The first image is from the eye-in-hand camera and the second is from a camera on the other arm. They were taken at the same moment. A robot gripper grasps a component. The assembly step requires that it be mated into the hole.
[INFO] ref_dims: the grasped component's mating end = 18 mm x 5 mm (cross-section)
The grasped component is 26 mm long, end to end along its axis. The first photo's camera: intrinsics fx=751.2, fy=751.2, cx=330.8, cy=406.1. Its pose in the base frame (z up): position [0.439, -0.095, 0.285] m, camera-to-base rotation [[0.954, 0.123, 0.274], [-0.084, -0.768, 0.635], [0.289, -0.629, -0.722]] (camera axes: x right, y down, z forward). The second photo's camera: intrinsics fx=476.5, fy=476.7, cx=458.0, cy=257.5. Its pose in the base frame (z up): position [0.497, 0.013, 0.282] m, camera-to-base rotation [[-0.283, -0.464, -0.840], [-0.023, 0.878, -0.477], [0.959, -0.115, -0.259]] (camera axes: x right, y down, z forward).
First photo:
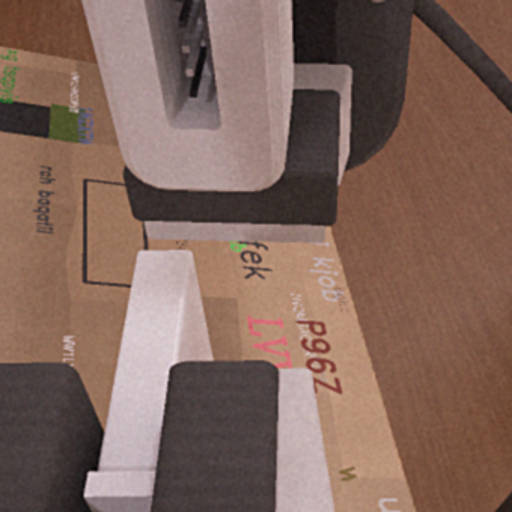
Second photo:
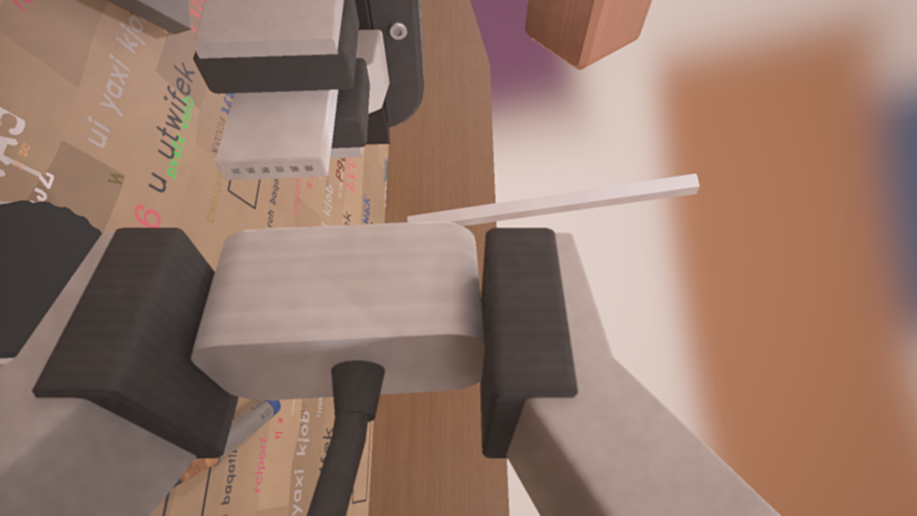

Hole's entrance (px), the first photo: (181, 45)
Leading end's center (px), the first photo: (180, 314)
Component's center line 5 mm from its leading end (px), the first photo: (175, 353)
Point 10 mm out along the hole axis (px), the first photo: (165, 105)
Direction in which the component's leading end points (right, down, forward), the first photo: [-0.02, -0.82, 0.57]
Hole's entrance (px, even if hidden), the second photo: (366, 258)
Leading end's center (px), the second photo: (272, 169)
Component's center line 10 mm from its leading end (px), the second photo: (280, 129)
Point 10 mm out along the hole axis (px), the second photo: (369, 207)
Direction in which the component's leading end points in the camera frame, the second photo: [0.06, 0.85, -0.53]
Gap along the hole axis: 19.6 mm
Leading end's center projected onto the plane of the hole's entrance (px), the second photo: (250, 263)
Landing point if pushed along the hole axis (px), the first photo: (204, 188)
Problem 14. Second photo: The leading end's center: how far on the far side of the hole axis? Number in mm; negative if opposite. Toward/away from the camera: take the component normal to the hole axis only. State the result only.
5.6
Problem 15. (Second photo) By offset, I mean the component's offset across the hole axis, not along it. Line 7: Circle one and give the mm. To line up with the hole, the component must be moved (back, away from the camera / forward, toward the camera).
Forward, toward the camera, 5.6 mm
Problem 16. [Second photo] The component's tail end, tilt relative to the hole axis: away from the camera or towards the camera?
Towards
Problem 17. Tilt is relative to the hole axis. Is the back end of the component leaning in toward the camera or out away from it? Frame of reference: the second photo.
toward
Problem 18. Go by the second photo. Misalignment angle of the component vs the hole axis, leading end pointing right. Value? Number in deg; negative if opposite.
1
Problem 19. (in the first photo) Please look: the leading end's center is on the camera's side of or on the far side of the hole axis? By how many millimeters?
16.3 mm to the far side
